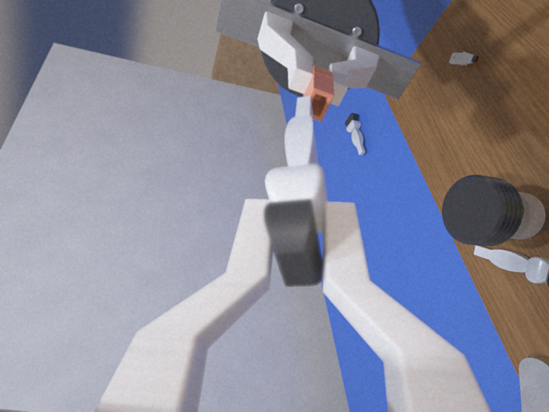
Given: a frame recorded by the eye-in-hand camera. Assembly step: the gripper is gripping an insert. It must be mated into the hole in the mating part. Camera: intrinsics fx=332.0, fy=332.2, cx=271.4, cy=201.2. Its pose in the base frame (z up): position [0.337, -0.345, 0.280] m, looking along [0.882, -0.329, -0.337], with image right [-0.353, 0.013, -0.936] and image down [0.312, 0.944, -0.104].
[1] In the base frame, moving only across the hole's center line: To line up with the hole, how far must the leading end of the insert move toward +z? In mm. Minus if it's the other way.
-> -4.6
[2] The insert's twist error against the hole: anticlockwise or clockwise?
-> The twist error is anticlockwise.
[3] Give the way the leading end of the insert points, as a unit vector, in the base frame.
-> [0.39, -0.88, -0.27]
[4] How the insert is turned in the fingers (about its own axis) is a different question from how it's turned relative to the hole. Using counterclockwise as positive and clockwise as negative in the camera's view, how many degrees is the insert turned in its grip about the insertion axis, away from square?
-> +11°
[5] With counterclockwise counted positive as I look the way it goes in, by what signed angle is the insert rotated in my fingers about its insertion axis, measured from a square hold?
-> 11°
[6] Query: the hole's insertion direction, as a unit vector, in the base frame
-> [0.39, -0.88, -0.27]
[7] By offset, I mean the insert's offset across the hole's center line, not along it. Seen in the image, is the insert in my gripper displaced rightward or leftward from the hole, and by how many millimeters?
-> Leftward, 4.9 mm
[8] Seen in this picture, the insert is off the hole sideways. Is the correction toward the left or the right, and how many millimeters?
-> Toward the right, 4.9 mm
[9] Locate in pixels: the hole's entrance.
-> [317, 105]
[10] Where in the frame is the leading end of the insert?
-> [305, 106]
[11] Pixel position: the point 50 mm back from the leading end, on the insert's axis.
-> [300, 186]
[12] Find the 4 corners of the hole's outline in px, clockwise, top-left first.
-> [315, 94], [328, 98], [319, 117], [307, 112]
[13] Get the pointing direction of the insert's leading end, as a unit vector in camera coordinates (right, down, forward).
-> [0.10, -0.68, 0.72]
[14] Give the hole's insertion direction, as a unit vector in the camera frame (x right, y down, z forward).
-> [0.10, -0.68, 0.72]
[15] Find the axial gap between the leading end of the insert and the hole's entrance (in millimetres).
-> 1.5 mm
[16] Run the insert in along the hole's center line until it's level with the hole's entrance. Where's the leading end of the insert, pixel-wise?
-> [305, 104]
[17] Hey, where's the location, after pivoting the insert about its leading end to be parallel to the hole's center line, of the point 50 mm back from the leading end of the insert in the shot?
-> [300, 186]
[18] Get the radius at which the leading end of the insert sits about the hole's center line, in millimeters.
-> 5.0 mm
